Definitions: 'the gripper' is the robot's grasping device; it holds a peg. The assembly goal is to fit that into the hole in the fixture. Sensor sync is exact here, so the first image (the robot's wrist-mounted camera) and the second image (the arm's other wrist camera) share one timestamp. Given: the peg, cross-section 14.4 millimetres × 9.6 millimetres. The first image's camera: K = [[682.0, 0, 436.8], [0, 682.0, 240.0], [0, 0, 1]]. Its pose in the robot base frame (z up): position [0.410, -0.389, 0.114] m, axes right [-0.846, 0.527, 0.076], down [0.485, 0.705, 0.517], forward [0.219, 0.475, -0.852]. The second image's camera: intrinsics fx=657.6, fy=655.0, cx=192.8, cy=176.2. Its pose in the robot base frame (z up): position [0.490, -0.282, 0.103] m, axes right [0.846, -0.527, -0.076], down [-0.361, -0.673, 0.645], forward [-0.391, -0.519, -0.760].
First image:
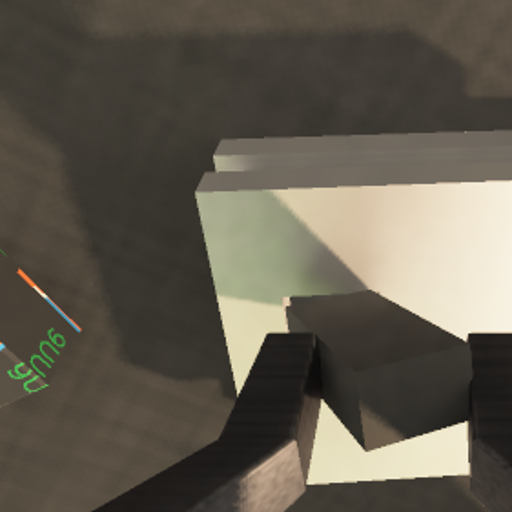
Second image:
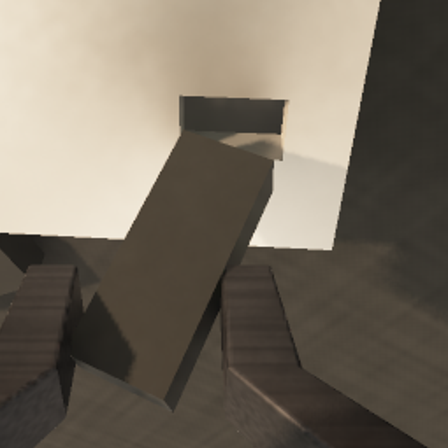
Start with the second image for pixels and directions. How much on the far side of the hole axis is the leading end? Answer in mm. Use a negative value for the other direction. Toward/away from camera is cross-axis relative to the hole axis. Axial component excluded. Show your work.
The second image: leading end at [229, 160], hole at [232, 129]
The first image: leading end at [332, 326], hole at [333, 322]
Let g be the gap along the axis, d the offset away from the second image's camera, and s the offset to the right in the second image
s ≈ -0.2 mm
In the second image it looks 4.8 mm out along the axis: 0.59 g + 0.81 d = 4.8
In the first image it looks 0.6 mm out along the axis: 0.62 g - 0.78 d + 0.11 s = 0.6
Solving: g = 4.4 mm, d = 2.7 mm
=> 2.7
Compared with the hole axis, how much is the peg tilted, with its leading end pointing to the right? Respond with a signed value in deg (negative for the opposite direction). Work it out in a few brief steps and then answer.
Leading end at [229, 160]
30 mm back along its center line: [140, 340]
If it were straight, that would be at [220, 320]
The difference has a component of 83.9 px to the left
At about 7.94 px/mm, that's 83.9 / 7.94 = 10.6 mm
Its rear end leans asin(10.6 / 30) = 21° that way, so its leading end points to the right
=> 21
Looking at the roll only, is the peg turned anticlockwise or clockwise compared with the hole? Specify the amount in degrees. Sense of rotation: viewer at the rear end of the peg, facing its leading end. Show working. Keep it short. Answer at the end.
Across its leading end, its midline runs from [186, 145] to [273, 176]
Matched to the hole, that would run from [186, 145] to [273, 176]
So it's rolled about 0°
=> 0°
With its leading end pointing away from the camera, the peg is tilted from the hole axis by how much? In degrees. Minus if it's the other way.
-23
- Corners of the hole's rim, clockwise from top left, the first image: [281, 297], [379, 292], [383, 345], [289, 350]
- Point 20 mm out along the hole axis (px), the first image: [326, 406]
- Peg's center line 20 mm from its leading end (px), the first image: [373, 359]
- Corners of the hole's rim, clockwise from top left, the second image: [179, 95], [289, 100], [282, 160], [180, 156]
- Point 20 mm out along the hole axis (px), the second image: [227, 218]
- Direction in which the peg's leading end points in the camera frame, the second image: [0.42, -0.82, 0.39]
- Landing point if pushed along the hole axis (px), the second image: [230, 142]
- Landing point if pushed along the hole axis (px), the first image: [333, 309]
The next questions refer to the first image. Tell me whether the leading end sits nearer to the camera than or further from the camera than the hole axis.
Nearer
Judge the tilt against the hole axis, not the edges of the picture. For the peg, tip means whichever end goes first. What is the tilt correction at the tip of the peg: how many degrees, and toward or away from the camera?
26° toward the camera
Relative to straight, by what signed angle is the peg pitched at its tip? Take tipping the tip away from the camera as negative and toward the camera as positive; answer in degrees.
-26°
